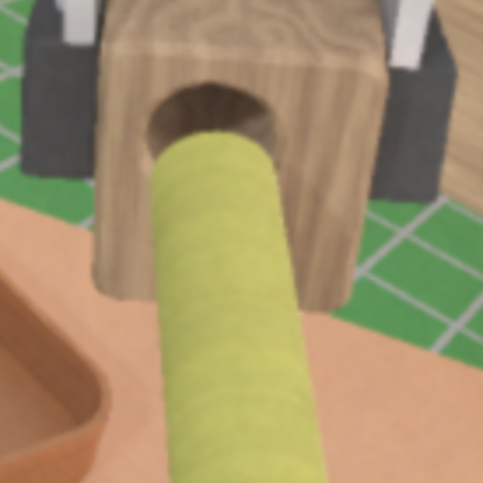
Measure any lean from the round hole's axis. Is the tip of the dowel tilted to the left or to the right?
The tip is tilted to the left.
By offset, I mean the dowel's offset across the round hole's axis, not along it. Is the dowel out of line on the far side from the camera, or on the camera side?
On the camera side, 2 mm.
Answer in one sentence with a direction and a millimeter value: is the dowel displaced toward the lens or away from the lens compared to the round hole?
It is displaced 2 mm toward the lens.
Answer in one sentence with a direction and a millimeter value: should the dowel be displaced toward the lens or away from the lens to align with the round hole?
It should be displaced 2 mm away from the lens.
